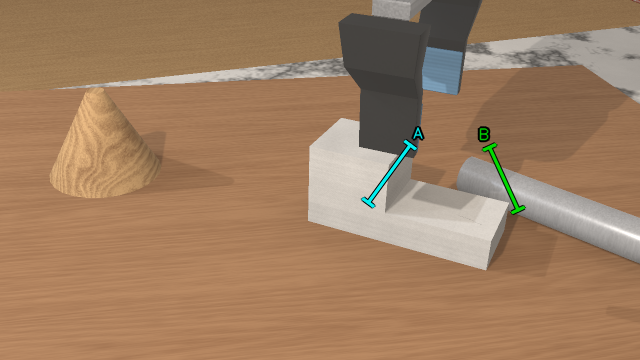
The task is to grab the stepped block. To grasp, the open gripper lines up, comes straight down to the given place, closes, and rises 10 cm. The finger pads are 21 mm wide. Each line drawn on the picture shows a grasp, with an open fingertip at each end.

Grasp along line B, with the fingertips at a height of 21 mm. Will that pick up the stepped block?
No.
